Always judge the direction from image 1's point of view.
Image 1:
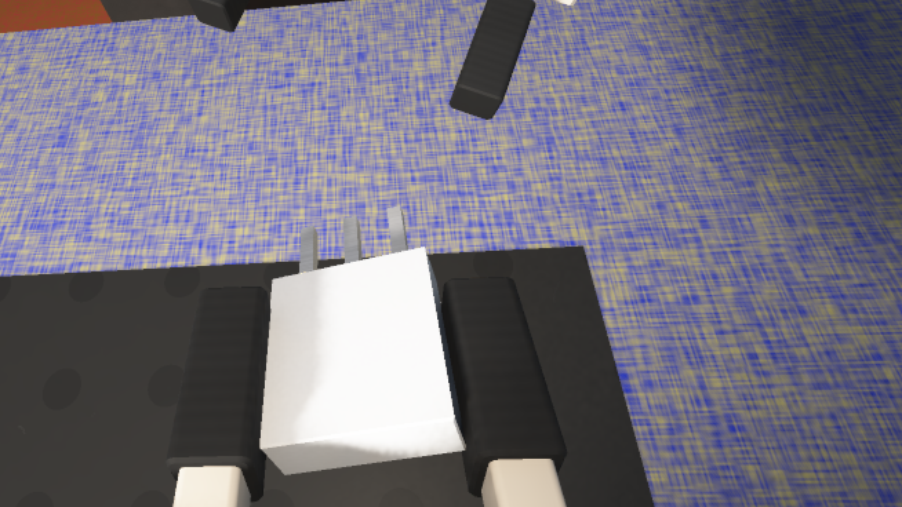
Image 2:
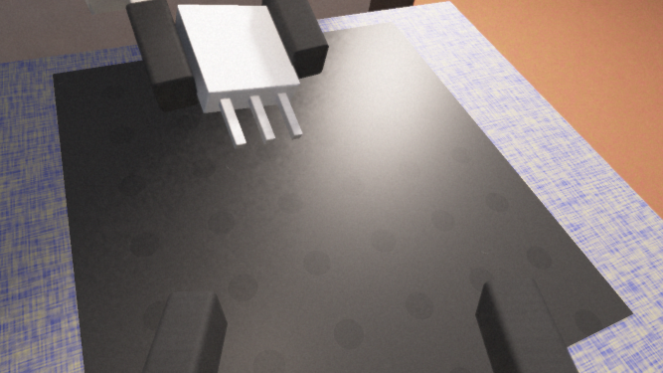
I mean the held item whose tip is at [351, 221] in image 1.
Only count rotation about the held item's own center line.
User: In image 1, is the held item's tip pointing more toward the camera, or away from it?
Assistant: Away
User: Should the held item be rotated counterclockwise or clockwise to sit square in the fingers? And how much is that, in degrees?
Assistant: Clockwise, 15°
